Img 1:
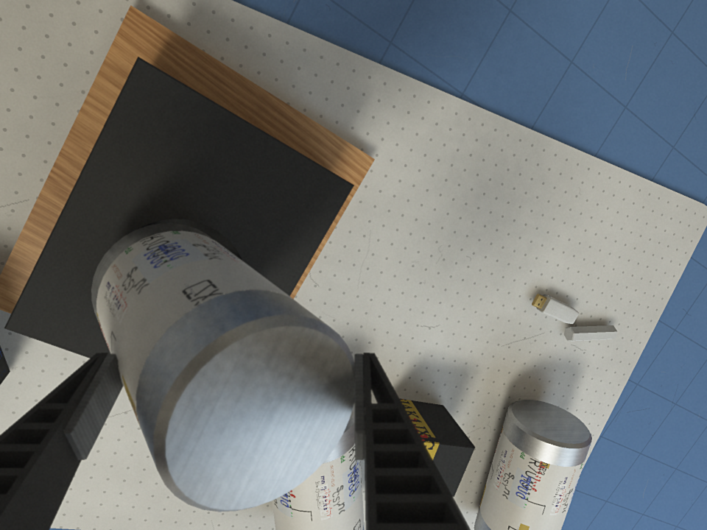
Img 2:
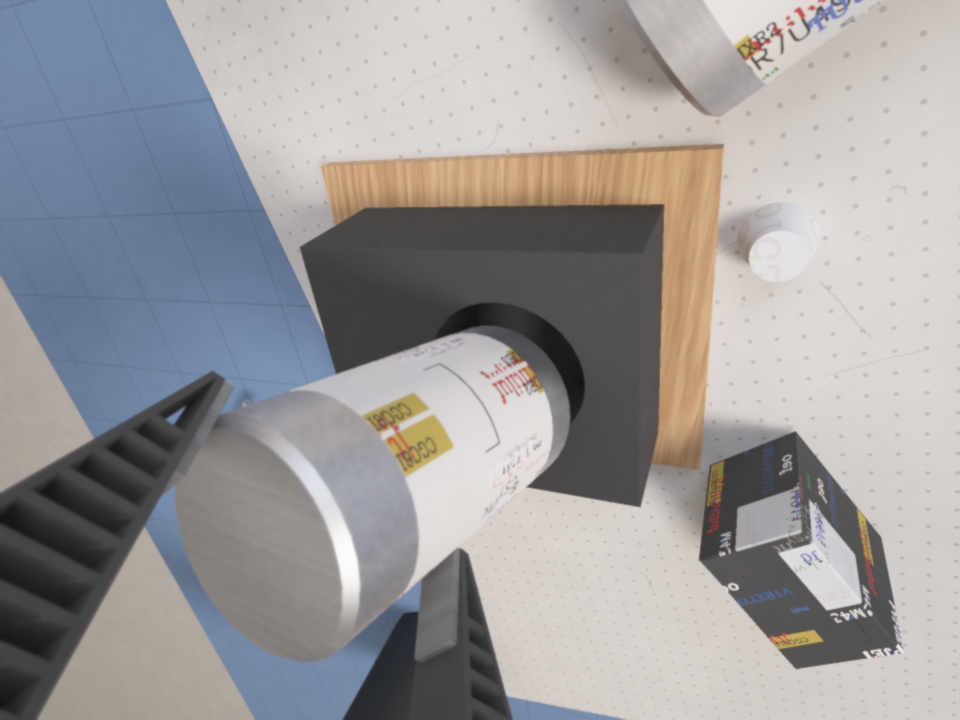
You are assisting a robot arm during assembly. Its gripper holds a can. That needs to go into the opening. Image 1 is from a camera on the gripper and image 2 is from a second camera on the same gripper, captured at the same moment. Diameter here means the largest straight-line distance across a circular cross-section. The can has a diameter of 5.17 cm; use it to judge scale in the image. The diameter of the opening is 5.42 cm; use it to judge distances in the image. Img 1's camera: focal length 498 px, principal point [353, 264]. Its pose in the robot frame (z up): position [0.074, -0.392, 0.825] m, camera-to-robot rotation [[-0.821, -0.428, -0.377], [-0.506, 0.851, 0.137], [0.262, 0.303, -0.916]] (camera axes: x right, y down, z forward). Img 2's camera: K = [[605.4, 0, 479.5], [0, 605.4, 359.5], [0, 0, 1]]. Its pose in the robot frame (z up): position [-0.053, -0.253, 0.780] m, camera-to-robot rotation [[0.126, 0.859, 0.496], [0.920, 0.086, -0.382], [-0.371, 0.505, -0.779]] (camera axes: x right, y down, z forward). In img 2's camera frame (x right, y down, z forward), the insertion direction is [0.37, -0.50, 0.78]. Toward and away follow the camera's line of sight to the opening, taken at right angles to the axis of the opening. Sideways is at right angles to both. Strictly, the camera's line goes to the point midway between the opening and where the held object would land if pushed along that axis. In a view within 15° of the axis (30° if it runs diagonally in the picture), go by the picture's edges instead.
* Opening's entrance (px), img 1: [179, 283]
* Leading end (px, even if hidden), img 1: [165, 286]
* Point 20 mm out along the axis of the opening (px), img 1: [175, 302]
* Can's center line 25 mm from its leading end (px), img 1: [183, 310]
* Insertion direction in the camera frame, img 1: [-0.26, -0.30, 0.92]
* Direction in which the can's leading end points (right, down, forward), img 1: [-0.55, -0.29, 0.78]
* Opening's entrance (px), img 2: [504, 375]
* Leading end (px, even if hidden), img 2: [498, 402]
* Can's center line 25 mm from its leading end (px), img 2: [456, 427]
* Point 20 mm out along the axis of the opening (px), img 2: [482, 410]
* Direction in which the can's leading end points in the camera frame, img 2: [0.52, -0.23, 0.83]
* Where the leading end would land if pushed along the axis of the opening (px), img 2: [507, 388]
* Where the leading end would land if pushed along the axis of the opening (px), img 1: [167, 279]

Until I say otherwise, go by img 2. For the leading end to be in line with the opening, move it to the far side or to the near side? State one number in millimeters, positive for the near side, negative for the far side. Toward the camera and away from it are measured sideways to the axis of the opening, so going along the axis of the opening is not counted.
4.0

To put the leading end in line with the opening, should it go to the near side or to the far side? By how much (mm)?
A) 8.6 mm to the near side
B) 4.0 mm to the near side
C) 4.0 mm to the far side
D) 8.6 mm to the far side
B

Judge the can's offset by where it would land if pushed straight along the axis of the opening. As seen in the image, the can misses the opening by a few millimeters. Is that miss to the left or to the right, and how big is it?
To the right, 2.9 mm

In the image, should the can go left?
Yes

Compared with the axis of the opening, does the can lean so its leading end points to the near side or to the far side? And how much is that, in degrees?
10° to the far side
